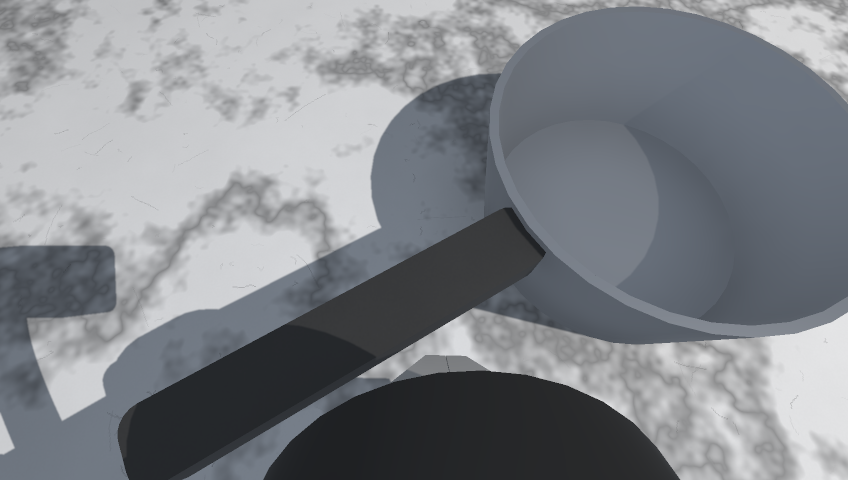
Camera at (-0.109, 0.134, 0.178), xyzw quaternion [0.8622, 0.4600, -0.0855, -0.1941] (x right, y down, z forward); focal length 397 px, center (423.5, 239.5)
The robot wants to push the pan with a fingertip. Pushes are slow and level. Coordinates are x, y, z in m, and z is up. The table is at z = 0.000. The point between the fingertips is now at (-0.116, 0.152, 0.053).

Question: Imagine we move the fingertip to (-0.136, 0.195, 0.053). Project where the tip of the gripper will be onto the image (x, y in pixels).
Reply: (514, 239)

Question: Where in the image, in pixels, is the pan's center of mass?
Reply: (618, 200)

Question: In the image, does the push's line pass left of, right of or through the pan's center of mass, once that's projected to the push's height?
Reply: Left of it

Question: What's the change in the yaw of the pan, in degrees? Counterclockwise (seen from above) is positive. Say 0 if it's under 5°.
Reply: -9

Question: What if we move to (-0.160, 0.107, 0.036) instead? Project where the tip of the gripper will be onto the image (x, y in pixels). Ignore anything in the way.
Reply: (263, 333)

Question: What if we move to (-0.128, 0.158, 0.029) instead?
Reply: (434, 332)

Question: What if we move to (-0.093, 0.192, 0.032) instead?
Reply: (567, 360)

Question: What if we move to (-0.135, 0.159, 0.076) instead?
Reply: (433, 273)

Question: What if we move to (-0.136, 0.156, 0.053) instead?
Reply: (420, 302)

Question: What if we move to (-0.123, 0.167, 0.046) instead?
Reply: (468, 322)
